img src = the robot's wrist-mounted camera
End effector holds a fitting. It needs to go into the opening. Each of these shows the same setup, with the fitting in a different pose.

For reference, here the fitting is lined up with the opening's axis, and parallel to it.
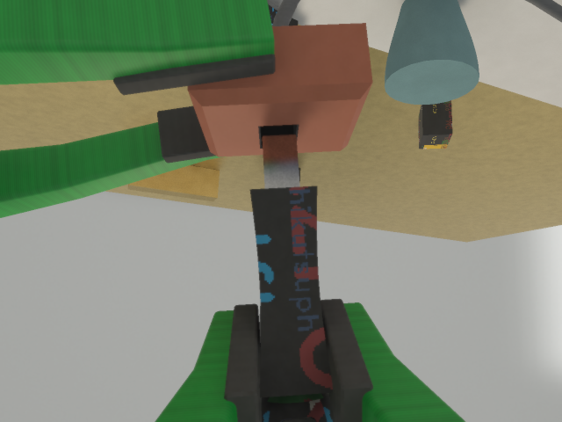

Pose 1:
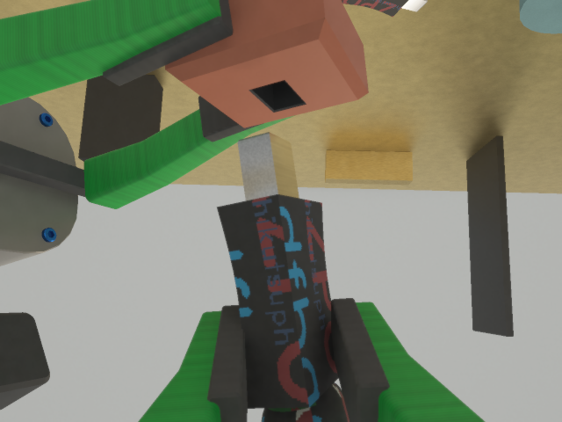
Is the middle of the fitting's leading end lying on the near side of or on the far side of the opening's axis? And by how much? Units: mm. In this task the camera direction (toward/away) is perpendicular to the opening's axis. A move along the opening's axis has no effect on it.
3.9 mm to the near side

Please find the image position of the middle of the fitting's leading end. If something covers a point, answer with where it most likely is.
x=265, y=140

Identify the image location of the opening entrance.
x=278, y=97

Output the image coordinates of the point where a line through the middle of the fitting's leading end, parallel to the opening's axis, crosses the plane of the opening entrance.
x=262, y=90

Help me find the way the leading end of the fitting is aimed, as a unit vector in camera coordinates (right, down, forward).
[-0.15, -0.98, 0.10]

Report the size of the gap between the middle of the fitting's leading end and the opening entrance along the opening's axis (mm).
12.9

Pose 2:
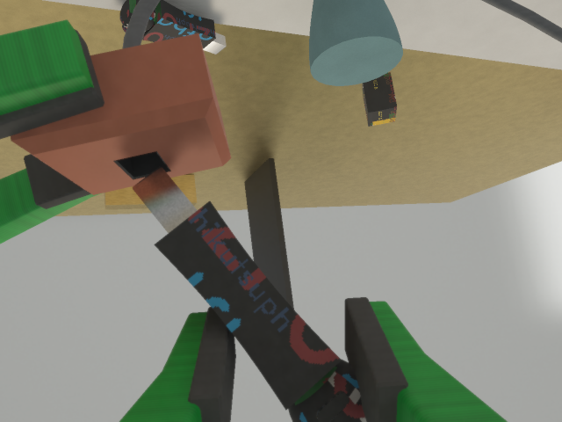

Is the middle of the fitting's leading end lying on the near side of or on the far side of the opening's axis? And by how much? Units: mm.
3.0 mm to the far side

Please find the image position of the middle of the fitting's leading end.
x=152, y=183

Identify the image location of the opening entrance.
x=144, y=166

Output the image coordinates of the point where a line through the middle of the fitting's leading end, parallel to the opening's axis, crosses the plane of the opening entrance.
x=150, y=170

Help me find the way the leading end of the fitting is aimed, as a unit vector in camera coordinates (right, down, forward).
[-0.64, -0.76, 0.11]

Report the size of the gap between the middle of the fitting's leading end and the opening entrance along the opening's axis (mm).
3.3

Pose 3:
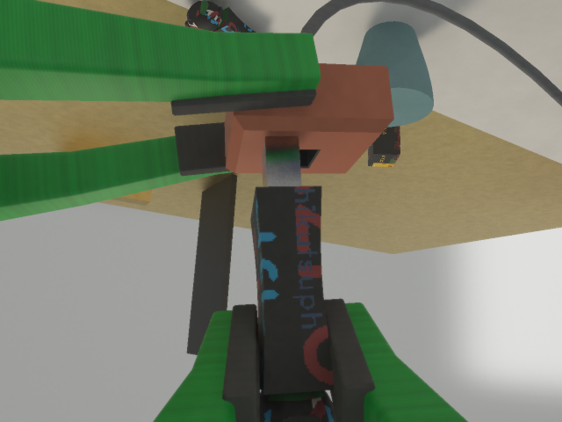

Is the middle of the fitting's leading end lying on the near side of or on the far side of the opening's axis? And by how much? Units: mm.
10.8 mm to the near side

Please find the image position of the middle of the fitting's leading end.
x=279, y=146

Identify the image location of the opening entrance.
x=297, y=159

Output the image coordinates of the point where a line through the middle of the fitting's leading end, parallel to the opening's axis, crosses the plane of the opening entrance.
x=279, y=145

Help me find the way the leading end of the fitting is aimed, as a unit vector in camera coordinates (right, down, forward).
[-0.05, -0.97, 0.26]

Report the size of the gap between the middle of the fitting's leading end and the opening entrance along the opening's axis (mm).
0.3
